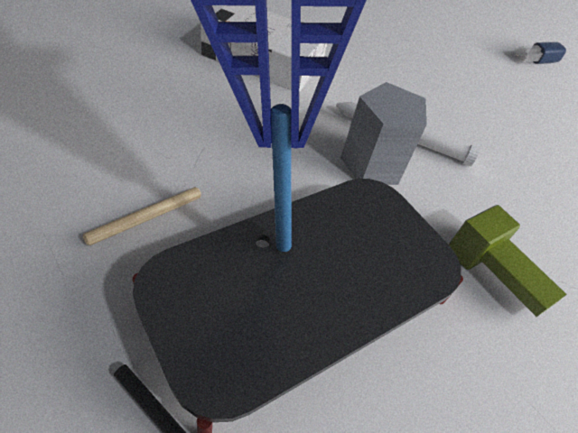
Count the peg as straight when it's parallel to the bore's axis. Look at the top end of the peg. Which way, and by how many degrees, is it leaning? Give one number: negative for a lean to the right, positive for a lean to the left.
+8°
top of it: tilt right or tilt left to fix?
right
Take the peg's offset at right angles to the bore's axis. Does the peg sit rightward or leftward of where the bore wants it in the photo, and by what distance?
Rightward, 8.8 mm
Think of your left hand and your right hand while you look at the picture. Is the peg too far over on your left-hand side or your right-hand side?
It's too far over on the right-hand side.
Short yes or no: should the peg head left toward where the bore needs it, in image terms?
Yes
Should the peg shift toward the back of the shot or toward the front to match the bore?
Toward the back
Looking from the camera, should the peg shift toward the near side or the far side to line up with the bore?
Far side
